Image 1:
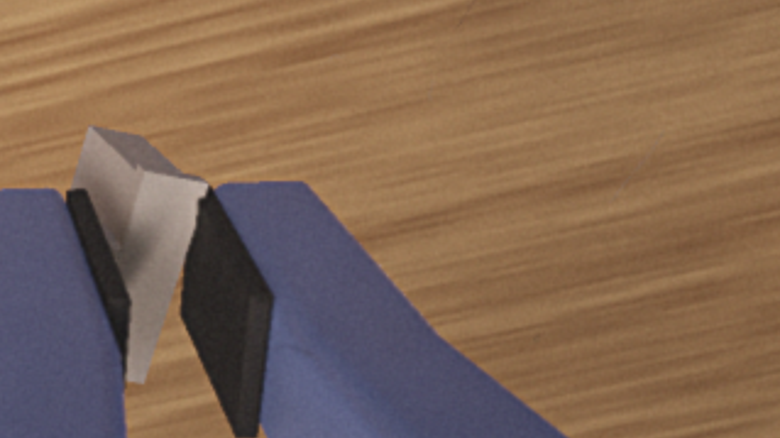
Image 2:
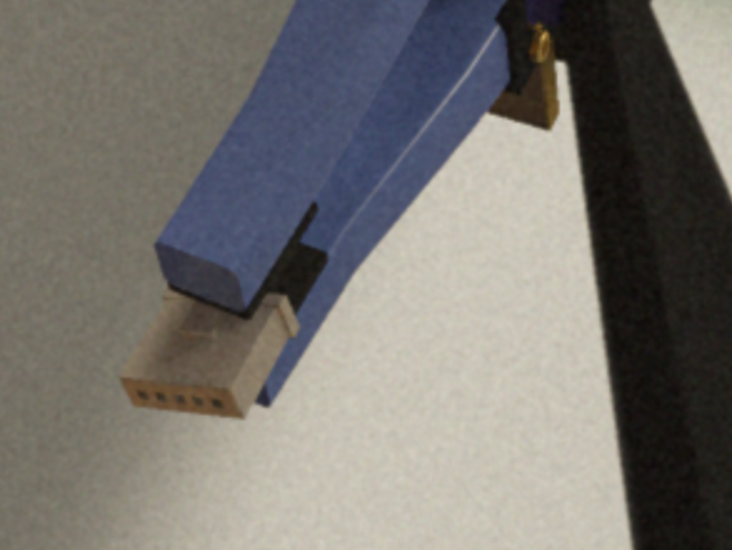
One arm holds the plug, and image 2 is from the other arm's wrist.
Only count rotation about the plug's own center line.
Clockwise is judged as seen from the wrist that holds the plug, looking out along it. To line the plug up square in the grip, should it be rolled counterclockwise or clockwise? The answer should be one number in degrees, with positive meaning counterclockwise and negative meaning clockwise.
15

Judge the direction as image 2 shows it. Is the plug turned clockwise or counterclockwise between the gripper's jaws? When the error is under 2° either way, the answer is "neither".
counterclockwise

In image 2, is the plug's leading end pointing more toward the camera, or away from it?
toward

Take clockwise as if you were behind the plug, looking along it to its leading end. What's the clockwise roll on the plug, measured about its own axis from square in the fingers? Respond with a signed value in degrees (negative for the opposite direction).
15
